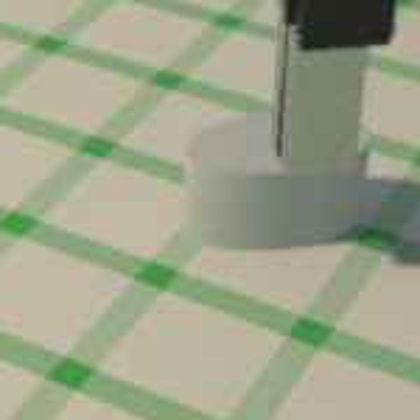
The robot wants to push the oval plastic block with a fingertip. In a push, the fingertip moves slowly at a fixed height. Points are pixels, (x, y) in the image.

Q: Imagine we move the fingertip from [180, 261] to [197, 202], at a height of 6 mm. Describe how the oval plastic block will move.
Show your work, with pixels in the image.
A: In the image, it goes mostly up.
The center of mass is at [275, 180]. Projected to the push's height, it's at [273, 204].
The push's line passes left of the center of mass.
Pushing up, left of the center of mass, turns it clockwise.
Answer: It slides, and turns clockwise by about 40° (seen from above).
